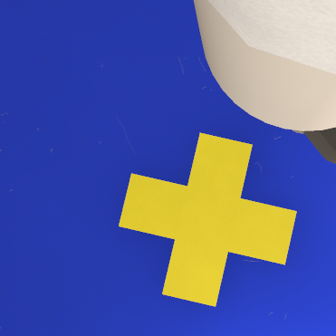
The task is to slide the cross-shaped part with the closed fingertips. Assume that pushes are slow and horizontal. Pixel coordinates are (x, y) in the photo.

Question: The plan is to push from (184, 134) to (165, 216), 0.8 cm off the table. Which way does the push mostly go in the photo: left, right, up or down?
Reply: down

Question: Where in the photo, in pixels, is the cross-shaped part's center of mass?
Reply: (208, 218)

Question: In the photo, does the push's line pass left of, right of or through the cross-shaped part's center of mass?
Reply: Left of it

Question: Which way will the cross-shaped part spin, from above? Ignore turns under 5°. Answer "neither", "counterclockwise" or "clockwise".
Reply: counterclockwise
